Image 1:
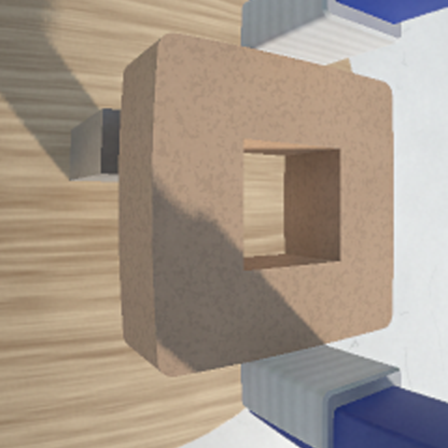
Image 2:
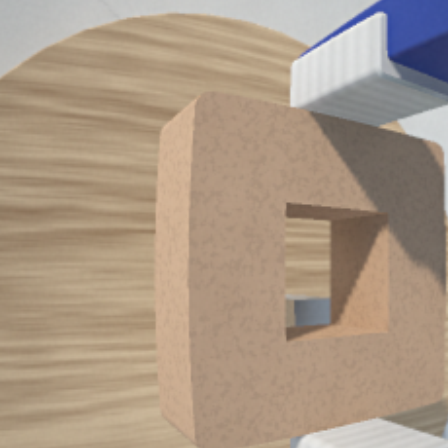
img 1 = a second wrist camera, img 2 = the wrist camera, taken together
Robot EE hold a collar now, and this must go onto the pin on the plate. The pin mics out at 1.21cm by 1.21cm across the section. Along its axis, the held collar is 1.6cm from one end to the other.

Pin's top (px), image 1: (131, 142)
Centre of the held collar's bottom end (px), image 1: (242, 204)
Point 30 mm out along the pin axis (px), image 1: (207, 117)
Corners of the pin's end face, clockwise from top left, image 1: (103, 107), (162, 113), (160, 175), (100, 173)
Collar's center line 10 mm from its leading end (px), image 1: (274, 204)
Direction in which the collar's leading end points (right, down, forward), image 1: [-0.65, 0.00, 0.76]
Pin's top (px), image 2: (319, 327)
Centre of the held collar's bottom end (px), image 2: (285, 272)
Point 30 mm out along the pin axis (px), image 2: (419, 343)
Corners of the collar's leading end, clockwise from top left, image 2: (160, 121), (385, 158), (385, 386), (160, 423)
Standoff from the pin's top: 14.1 mm
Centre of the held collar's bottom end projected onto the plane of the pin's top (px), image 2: (250, 272)
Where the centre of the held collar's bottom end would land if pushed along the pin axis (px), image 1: (204, 204)
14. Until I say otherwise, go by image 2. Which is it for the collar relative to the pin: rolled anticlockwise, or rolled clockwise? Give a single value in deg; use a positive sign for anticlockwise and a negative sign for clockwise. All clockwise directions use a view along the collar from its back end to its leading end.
0
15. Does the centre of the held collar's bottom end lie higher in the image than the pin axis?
Yes
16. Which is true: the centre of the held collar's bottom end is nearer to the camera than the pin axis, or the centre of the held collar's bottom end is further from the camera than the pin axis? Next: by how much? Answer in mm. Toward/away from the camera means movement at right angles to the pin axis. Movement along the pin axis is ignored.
17.2 mm nearer
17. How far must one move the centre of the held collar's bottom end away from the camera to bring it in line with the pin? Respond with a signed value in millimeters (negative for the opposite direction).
17.2
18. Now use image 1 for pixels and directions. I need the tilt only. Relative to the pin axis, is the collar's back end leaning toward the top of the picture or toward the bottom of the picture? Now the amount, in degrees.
0°
